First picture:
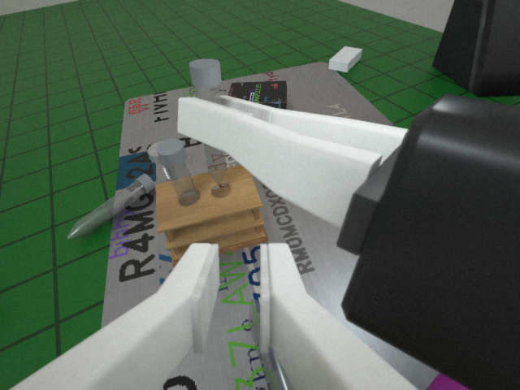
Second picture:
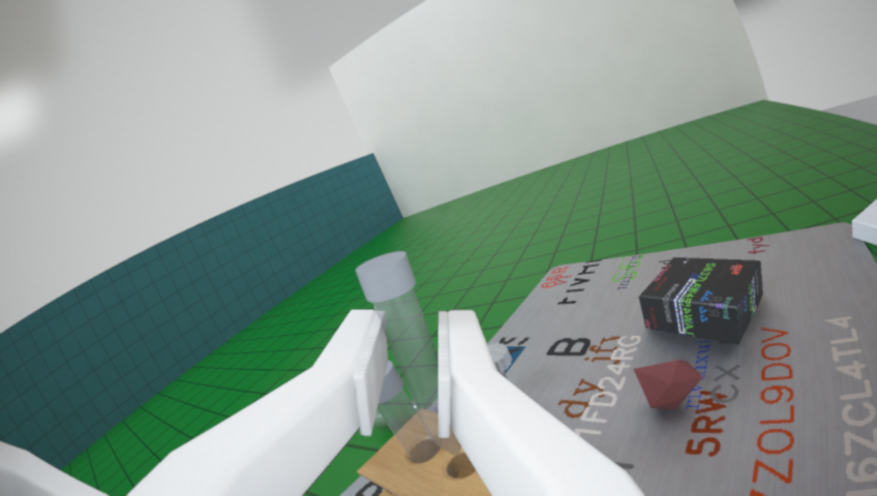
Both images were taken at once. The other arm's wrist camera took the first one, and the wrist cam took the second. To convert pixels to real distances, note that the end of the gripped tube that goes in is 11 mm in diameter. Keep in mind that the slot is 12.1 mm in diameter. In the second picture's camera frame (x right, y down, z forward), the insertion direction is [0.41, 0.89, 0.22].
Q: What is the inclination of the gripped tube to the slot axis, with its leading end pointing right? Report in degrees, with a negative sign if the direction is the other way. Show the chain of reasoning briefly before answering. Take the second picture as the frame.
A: Leading end at [455, 452]
50 mm back along its center line: [401, 318]
If it were straight, that would be at [381, 324]
The difference has a component of 20.5 px right
At about 3.83 px/mm, that's 20.5 / 3.83 = 5.4 mm
Its upper end leans asin(5.4 / 50) = 6° that way, so its leading end points left
=> -6

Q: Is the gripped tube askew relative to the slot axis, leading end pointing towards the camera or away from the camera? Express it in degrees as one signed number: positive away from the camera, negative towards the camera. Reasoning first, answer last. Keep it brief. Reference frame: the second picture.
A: Leading end at [455, 452]
50 mm back along its center line: [401, 318]
If it were straight, that would be at [381, 324]
The difference has a component of 3.0 px towards the camera
At about 1.29 px/mm, that's 3.0 / 1.29 = 2.3 mm
Its upper end leans asin(2.3 / 50) = 3° that way, so its leading end points away from the camera
=> 3

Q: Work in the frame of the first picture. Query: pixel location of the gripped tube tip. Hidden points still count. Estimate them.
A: [218, 182]

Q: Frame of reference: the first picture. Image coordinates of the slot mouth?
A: [220, 189]

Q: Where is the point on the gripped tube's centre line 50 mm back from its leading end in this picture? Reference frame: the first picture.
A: [208, 99]

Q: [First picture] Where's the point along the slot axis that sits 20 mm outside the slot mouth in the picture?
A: [214, 163]

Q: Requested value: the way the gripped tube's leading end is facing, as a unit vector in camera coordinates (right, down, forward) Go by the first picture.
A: [0.00, 0.75, 0.66]

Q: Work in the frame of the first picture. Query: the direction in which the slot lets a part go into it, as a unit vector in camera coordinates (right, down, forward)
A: [0.07, 0.69, 0.72]

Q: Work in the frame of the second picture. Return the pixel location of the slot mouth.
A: [462, 463]

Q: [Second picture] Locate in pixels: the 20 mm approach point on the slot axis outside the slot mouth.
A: [437, 421]

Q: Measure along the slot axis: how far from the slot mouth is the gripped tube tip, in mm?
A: 5.8 mm

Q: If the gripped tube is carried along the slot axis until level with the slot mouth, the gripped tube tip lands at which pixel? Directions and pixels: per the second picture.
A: [462, 463]

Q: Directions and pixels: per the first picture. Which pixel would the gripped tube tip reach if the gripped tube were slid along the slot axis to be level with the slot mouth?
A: [220, 189]
